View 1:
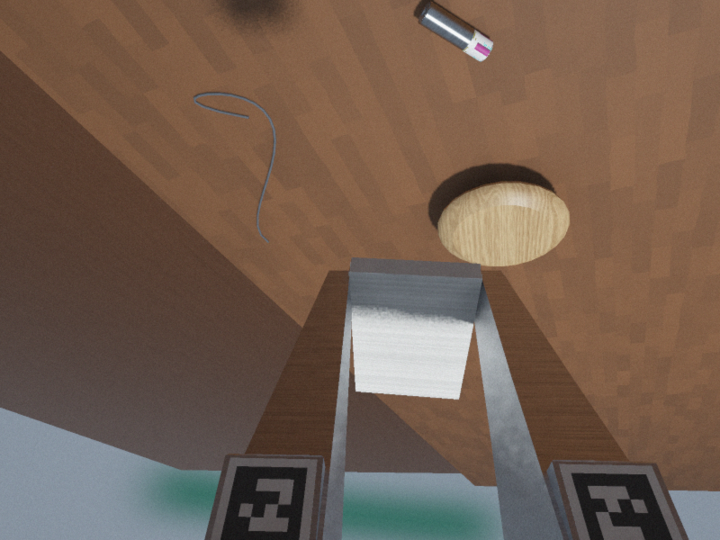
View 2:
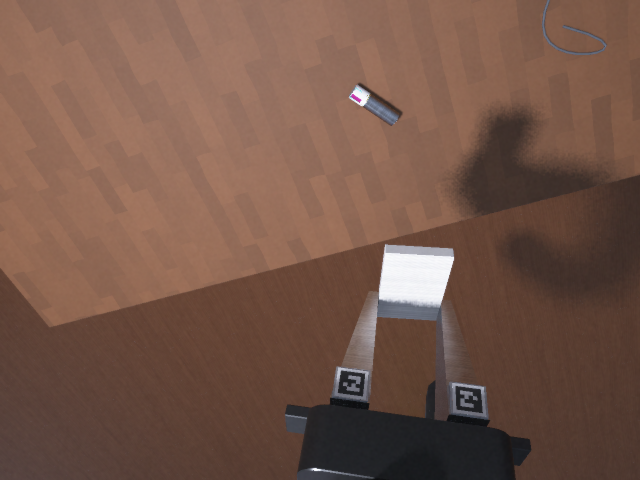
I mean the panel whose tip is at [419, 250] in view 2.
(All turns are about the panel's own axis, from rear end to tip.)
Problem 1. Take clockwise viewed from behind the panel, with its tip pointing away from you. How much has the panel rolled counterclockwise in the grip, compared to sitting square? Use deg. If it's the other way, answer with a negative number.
-4

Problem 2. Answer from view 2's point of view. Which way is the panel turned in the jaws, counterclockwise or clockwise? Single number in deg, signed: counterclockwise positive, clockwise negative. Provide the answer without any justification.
4

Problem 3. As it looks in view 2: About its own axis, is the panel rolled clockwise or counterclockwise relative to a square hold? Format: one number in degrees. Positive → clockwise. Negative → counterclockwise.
-4

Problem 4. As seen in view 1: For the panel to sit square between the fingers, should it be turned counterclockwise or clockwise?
counterclockwise
